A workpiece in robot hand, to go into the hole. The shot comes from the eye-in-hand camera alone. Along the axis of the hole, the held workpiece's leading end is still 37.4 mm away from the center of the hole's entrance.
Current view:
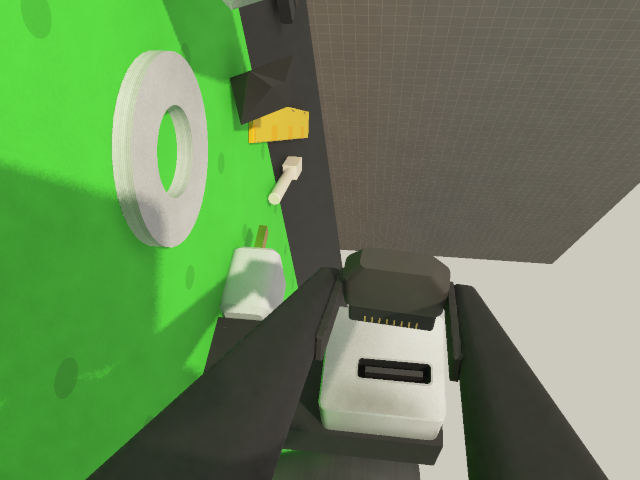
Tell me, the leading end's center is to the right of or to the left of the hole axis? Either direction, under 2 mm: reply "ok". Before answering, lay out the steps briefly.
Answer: Leading end at [391, 315], hole at [394, 370]
Gap along the axis ≈ 37.4 mm
Pushed straight in, it lands at [385, 363]
Its miss has a component of 9.6 px to the left
Scale that way ≈ 2.7 px/mm
Offset = 9.6 / 2.7 = 3.6 mm
Final answer: Left
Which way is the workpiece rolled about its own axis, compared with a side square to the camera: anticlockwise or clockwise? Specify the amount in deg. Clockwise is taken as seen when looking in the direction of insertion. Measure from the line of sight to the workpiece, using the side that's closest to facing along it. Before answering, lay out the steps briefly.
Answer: Across its leading end, its midline runs from [349, 309] to [433, 321]
Square to the camera, that would run from [349, 309] to [433, 321]
So it's rolled about 0°
Final answer: 0°
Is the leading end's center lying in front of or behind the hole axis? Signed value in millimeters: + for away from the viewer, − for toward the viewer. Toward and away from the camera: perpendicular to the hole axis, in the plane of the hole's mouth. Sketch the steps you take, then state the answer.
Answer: Leading end at [391, 315], hole at [394, 370]
Gap along the axis ≈ 37.4 mm
Pushed straight in, it lands at [385, 363]
Its miss has a component of 5.7 px away from the viewer
Scale that way ≈ 2.49 px/mm
Offset = 5.7 / 2.49 = 2.3 mm
Final answer: 2.3
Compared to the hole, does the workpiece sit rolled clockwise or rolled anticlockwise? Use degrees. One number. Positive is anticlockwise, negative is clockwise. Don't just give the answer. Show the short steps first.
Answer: Across its leading end, its midline runs from [349, 309] to [433, 321]
Matched to the hole, that would run from [349, 311] to [433, 318]
So it's rolled about 4° clockwise
Final answer: -4
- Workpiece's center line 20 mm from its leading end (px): [395, 281]
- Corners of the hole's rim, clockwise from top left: [358, 357], [430, 364], [430, 384], [357, 377]
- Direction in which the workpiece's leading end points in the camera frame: [0.05, 0.60, 0.80]
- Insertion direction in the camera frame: [0.05, 0.60, 0.80]
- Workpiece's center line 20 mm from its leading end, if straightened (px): [395, 281]
